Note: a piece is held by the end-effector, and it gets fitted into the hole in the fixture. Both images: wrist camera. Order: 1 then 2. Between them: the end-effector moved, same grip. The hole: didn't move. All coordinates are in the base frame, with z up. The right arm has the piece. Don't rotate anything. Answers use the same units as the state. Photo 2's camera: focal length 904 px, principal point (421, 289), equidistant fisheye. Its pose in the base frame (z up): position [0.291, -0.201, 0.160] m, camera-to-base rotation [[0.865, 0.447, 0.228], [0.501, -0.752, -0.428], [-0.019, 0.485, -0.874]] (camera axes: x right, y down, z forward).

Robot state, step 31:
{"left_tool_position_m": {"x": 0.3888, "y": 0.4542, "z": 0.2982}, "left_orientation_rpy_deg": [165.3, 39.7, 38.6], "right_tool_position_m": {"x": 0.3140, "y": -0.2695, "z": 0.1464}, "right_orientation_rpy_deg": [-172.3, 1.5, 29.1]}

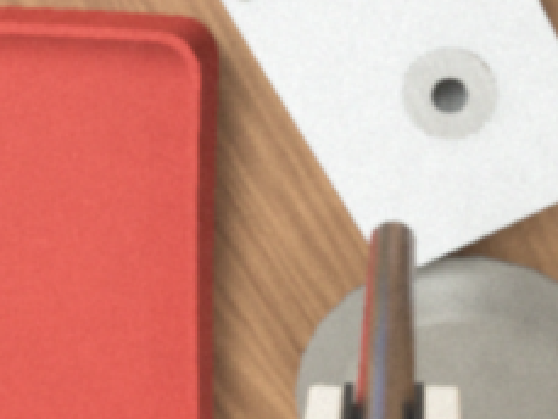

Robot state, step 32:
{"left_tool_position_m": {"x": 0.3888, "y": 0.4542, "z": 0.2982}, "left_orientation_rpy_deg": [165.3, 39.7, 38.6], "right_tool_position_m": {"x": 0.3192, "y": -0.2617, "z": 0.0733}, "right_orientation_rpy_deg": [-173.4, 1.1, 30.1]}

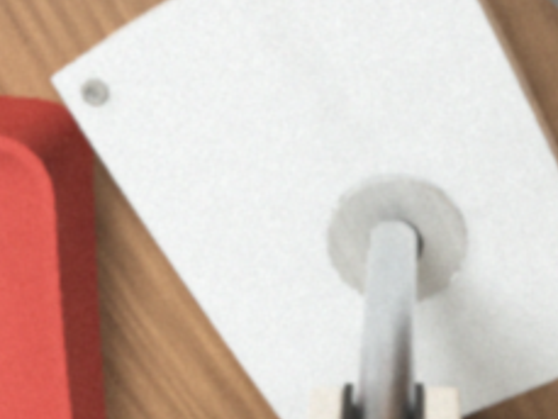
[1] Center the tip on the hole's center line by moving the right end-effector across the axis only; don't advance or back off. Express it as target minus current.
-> {"x": 0.0013, "y": -0.0017, "z": 0.0000}
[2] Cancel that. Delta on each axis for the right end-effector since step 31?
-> {"x": 0.0052, "y": 0.0078, "z": -0.0731}
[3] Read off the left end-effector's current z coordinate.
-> 0.2982
